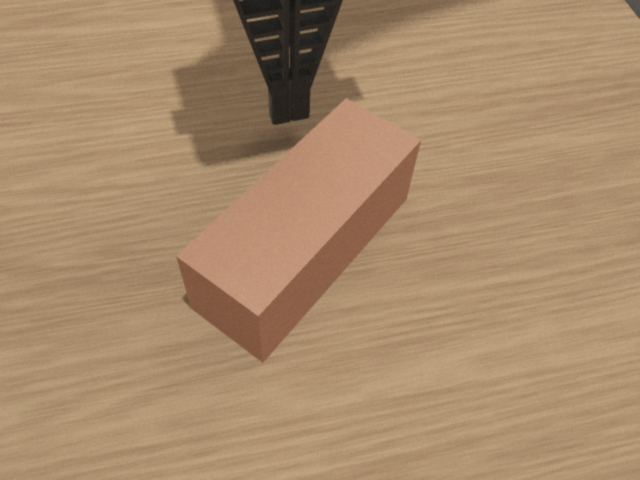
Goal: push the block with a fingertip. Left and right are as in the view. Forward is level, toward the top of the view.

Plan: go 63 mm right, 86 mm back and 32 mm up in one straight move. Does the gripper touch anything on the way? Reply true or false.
true
